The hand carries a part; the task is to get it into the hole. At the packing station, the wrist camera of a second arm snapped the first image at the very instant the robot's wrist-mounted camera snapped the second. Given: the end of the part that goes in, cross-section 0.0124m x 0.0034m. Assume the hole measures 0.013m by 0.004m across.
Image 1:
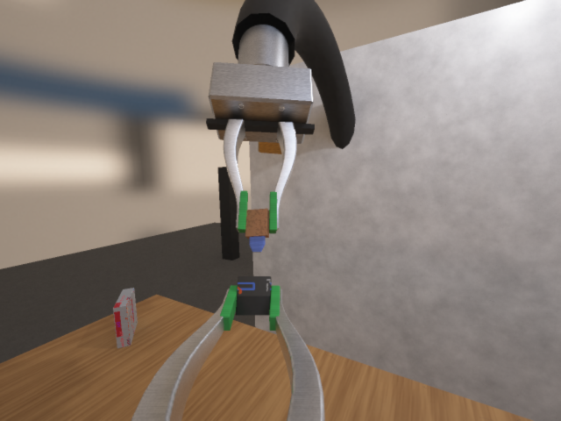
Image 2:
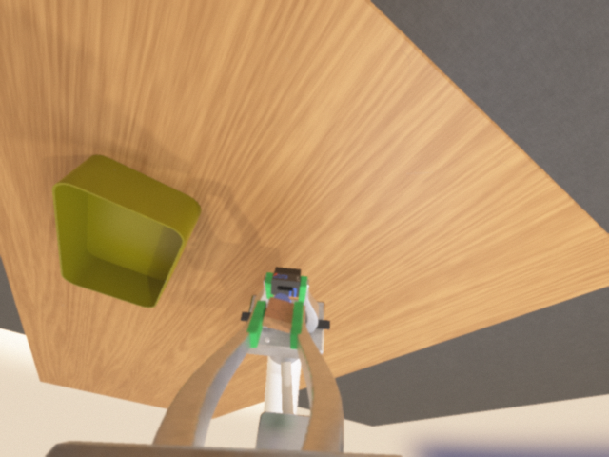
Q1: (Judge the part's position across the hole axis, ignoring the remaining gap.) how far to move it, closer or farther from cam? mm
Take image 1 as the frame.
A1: closer, 5 mm
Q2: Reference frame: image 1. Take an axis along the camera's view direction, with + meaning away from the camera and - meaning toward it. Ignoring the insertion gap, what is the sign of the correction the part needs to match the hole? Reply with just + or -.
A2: -
